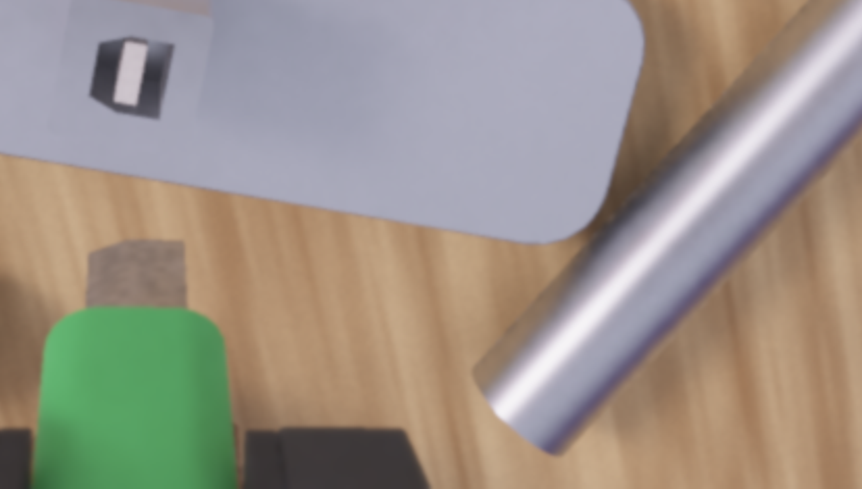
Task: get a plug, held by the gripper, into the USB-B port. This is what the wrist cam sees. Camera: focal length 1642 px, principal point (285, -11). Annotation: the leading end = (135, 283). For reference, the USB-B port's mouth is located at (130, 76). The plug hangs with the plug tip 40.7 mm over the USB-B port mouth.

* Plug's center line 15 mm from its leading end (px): (134, 398)
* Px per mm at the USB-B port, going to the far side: 9.5
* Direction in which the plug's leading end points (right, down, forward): [-0.08, -0.36, 0.93]
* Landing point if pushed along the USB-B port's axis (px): (144, 108)
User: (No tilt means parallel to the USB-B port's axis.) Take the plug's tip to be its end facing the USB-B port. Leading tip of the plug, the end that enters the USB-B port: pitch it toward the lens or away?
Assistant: Away
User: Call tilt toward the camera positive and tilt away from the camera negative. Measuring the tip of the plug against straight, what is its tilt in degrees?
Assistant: +6°
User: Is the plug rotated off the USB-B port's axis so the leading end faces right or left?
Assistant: Left
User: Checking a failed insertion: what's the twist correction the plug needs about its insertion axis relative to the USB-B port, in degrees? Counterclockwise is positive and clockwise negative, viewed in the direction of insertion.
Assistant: -9°
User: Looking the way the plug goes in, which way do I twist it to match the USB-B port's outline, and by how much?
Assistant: Clockwise, 9°
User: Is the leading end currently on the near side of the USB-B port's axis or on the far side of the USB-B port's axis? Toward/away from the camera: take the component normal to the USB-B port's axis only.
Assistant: Far side
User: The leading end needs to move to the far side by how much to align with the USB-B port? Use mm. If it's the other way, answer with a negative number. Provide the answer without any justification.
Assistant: -3.4
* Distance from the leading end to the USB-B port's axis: 3.7 mm
